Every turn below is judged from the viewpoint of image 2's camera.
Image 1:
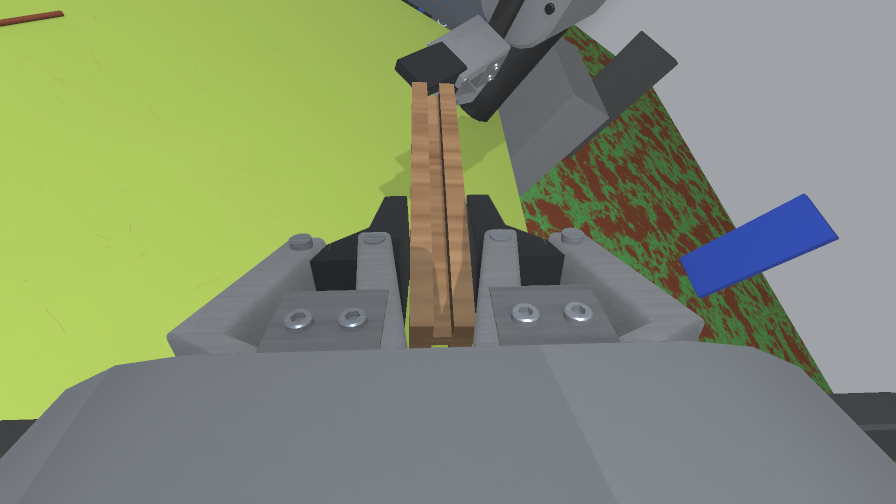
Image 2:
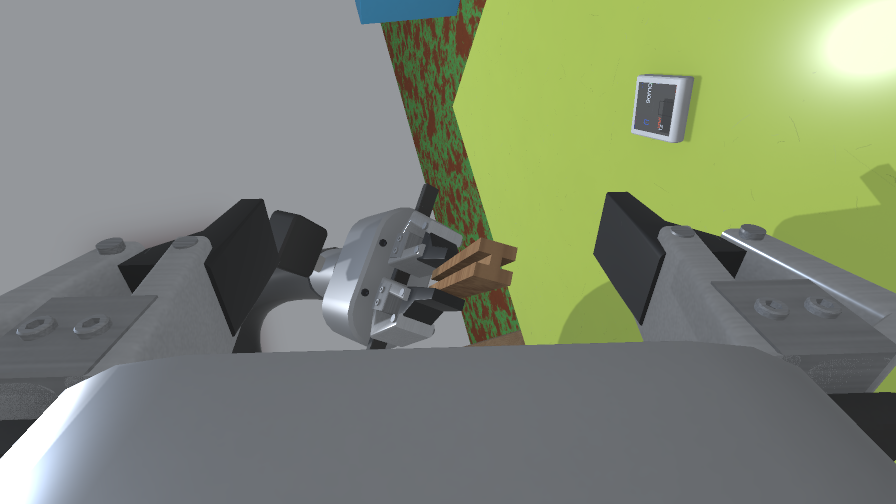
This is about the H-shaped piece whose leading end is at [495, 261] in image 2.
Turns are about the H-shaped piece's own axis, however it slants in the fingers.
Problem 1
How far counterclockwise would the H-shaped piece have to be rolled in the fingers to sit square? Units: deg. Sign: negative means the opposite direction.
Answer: -4
